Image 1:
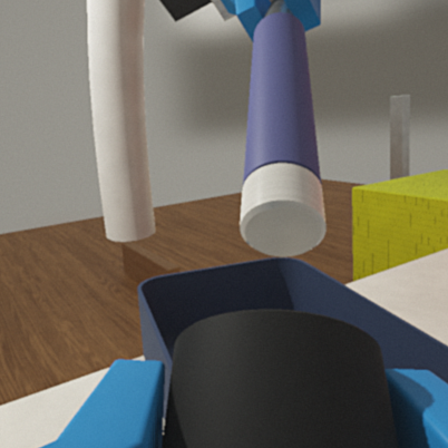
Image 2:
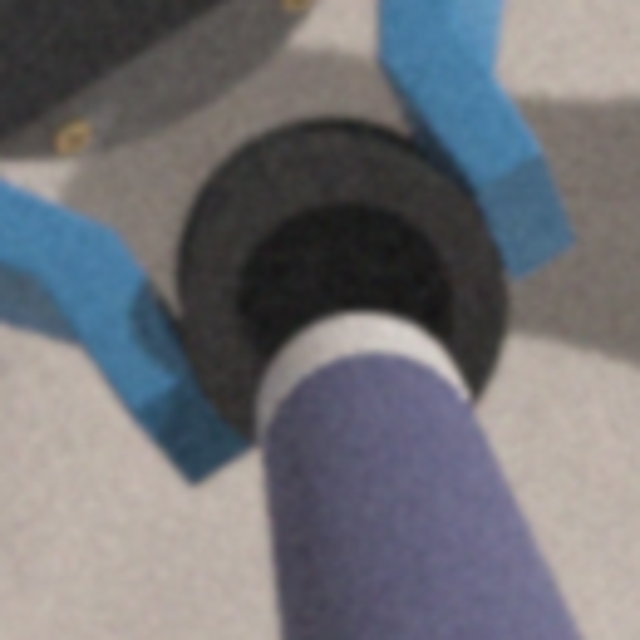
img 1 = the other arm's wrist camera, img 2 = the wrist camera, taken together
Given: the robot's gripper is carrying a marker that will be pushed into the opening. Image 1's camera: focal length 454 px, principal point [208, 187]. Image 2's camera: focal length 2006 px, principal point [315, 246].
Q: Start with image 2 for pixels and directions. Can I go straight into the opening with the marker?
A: Not yet. Swing the marker's rear end 5° toward the top of the picture, pivoting on its leading end. Move the marker 0.46 cm toward the top of the picture. Then push it straight in.
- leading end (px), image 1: [282, 233]
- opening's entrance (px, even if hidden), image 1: [275, 354]
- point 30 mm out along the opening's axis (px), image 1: [272, 205]
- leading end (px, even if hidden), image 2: [360, 412]
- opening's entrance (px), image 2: [345, 311]
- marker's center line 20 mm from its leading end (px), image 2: [381, 489]
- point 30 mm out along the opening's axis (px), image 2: [363, 365]
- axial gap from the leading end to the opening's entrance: 2.61 cm
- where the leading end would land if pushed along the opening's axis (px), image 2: [345, 359]
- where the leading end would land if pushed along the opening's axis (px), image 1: [286, 364]
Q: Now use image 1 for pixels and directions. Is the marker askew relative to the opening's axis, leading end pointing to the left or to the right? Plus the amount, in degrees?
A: 1° left
